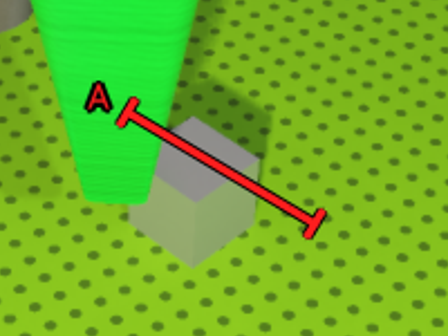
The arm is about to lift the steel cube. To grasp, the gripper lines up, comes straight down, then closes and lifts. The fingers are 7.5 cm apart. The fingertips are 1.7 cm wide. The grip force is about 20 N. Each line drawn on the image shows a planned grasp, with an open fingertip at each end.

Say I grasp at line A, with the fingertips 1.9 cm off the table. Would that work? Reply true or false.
true
